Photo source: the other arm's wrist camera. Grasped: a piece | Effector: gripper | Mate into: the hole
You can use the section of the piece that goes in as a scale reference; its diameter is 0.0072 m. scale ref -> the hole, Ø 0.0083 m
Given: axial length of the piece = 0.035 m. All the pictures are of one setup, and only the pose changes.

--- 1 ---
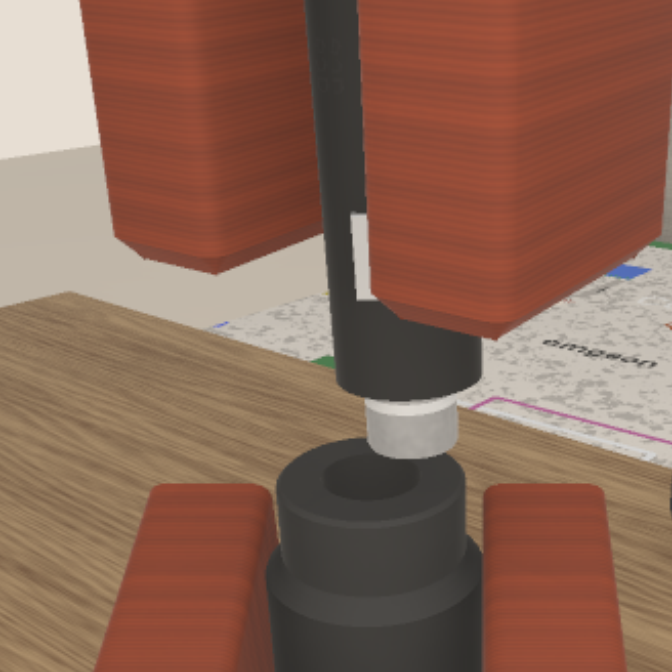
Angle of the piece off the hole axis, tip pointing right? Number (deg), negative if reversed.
2
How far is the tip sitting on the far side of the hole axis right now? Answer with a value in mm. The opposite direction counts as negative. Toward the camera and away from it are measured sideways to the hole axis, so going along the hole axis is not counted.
-1
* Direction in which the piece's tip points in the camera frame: [0.03, 0.91, 0.42]

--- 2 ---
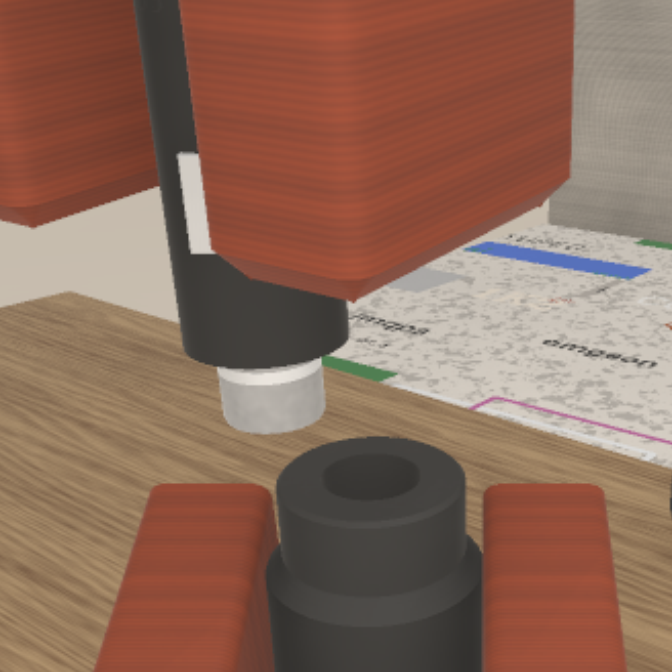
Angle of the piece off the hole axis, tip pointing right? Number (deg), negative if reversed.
1
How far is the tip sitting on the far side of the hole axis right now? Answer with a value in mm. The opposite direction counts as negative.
-8
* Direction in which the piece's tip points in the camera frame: [0.02, 0.89, 0.45]

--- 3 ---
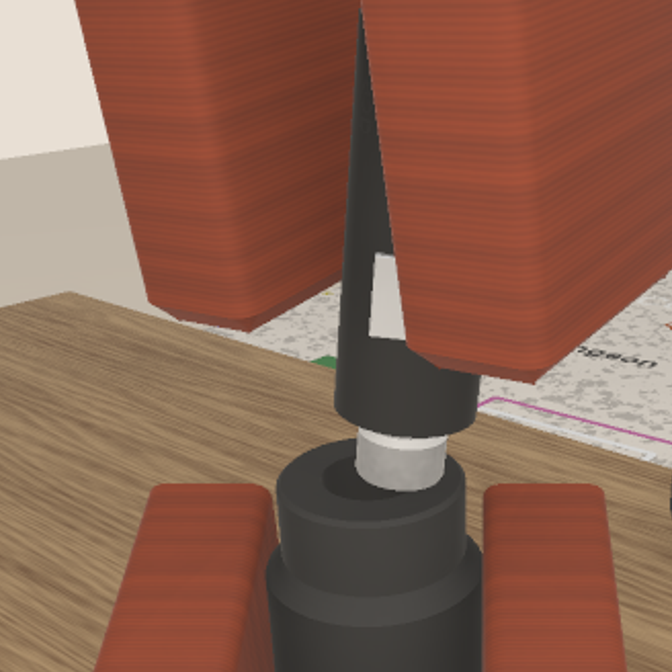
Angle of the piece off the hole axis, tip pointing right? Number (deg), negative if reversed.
-6
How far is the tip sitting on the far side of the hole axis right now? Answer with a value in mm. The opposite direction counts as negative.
0
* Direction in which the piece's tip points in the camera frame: [-0.11, 0.89, 0.44]

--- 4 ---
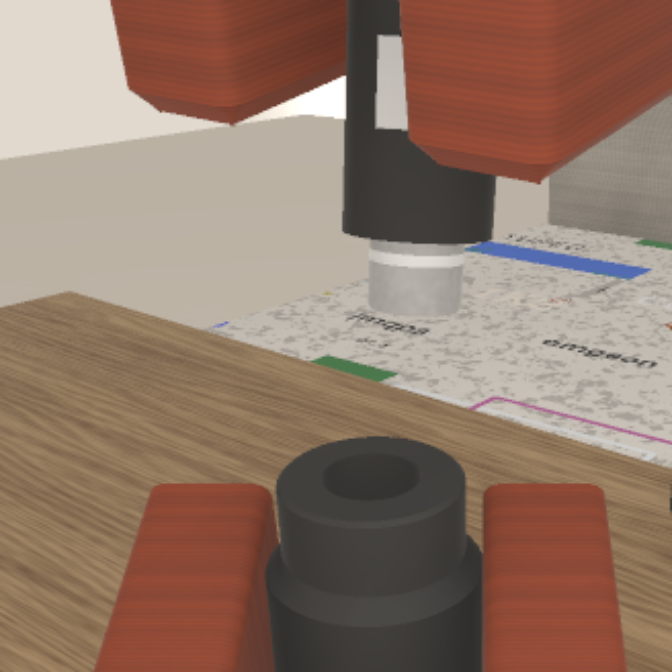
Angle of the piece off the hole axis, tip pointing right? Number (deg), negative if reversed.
-4
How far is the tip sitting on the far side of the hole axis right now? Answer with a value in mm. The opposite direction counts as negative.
1
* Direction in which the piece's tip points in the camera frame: [-0.06, 0.95, 0.31]

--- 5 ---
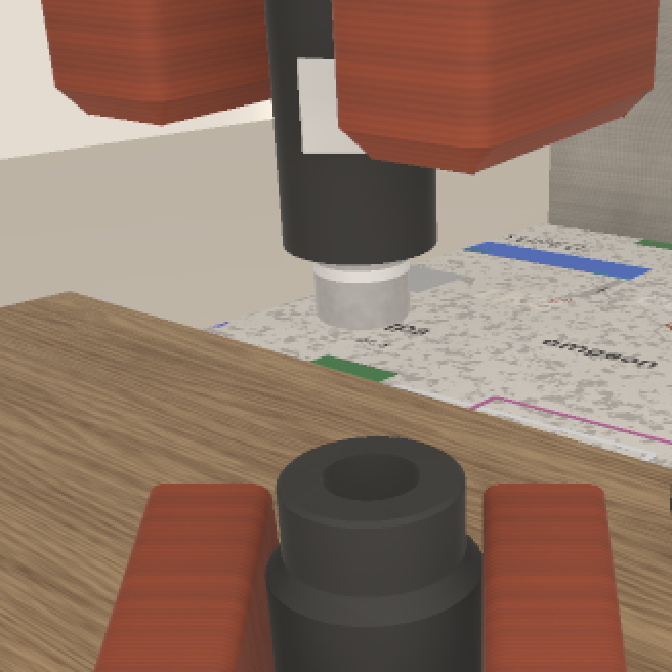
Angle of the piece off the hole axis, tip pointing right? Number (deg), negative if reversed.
0
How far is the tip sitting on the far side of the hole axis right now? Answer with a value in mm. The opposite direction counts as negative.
0
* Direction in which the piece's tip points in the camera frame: [0.00, 0.88, 0.47]
